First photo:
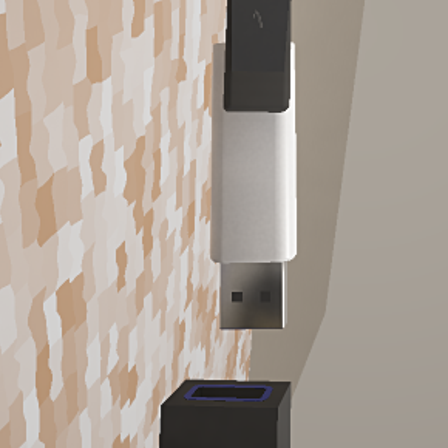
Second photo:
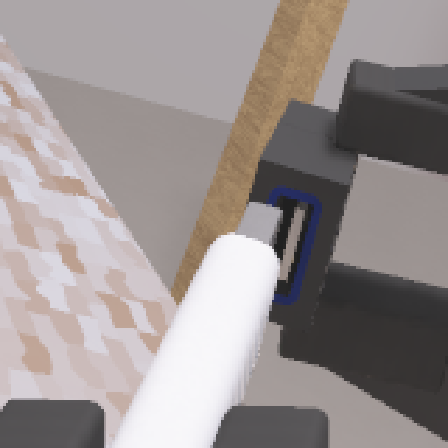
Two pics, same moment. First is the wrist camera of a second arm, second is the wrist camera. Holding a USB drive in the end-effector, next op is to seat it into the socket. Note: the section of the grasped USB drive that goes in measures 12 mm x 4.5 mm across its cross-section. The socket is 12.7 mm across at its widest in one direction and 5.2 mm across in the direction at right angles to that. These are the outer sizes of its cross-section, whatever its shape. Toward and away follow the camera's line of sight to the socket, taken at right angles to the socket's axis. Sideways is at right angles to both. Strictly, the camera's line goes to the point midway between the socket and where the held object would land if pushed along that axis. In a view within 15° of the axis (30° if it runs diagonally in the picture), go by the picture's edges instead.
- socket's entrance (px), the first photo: (229, 392)
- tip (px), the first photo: (253, 326)
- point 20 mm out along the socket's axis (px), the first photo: (232, 275)
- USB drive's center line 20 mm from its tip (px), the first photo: (253, 215)
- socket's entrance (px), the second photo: (283, 245)
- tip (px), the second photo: (255, 250)
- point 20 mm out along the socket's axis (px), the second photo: (251, 326)
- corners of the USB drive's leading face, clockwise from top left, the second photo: (250, 199), (284, 209), (259, 302), (226, 292)
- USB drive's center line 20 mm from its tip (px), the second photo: (215, 343)
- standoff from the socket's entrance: 10.5 mm
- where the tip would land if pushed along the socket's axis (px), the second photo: (271, 213)
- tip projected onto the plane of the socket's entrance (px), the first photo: (252, 387)
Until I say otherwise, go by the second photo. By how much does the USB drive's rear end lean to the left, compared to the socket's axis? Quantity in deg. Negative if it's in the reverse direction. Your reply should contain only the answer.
-1
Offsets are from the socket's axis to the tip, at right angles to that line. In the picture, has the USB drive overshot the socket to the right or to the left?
It has overshot to the left.
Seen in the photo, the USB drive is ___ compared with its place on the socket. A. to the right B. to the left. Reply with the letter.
B
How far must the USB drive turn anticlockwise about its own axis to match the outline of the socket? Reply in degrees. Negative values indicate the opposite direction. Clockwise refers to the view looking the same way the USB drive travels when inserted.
0
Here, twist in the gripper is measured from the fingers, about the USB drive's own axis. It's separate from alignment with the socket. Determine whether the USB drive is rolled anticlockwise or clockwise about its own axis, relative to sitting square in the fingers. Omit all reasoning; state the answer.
clockwise
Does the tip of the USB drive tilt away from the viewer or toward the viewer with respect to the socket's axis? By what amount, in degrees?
1° toward
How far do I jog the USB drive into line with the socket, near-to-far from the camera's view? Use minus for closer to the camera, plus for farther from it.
+3.2 mm
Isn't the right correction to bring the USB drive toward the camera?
No
